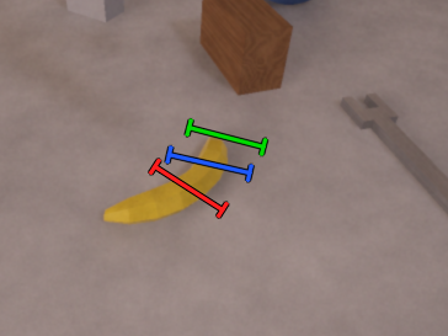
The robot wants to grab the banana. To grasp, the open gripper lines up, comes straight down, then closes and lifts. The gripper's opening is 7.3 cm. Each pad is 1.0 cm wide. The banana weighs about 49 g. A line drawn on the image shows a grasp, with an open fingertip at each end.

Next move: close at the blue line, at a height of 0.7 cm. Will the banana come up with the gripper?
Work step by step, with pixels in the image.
Open fingertips: (169, 154) and (249, 173)
Way in: clear.
The fingers overlap it by 1.6 cm from their tips.
Width at the pads: 2.5 cm
Once gripped, the pads press on it head-on.
Weight: about 49 g
Center of mass: (185, 182), 3.6 cm horizontally from the middle of where it's gripped
The pads can hold that.
Answer: Yes
